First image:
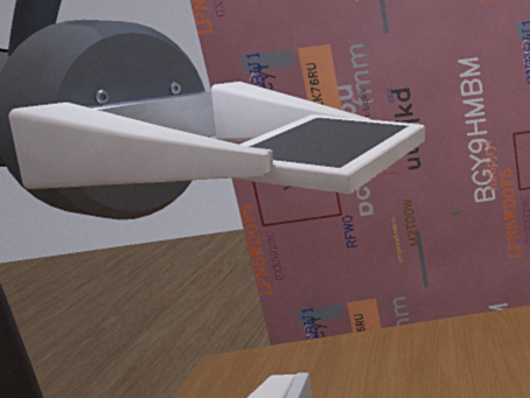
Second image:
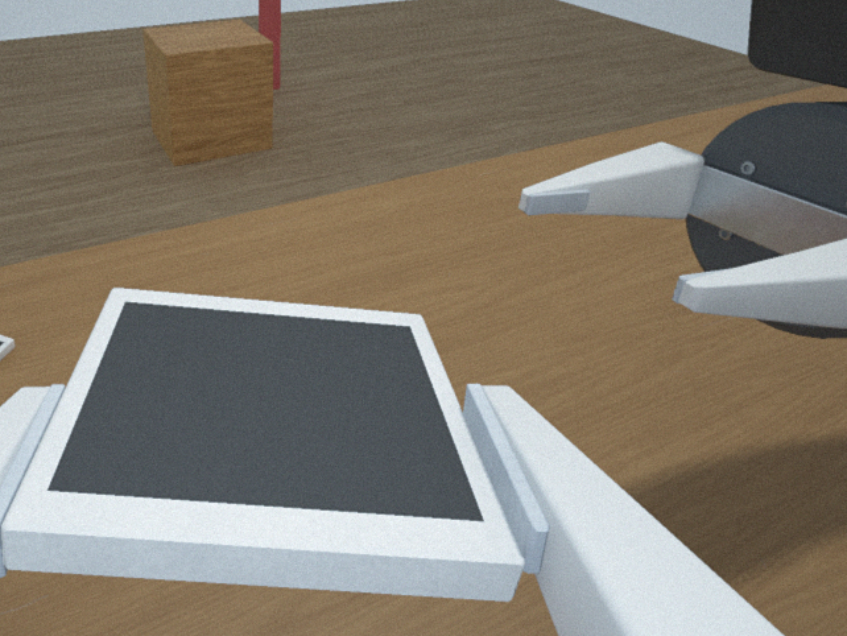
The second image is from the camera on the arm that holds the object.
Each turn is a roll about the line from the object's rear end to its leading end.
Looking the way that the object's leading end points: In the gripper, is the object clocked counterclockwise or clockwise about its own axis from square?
Clockwise
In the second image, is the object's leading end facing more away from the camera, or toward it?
Away
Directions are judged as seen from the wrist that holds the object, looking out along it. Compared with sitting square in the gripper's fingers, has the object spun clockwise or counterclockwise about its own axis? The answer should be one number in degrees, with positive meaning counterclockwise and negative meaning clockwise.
-6
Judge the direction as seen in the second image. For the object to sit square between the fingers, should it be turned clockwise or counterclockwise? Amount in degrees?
Counterclockwise, 6°
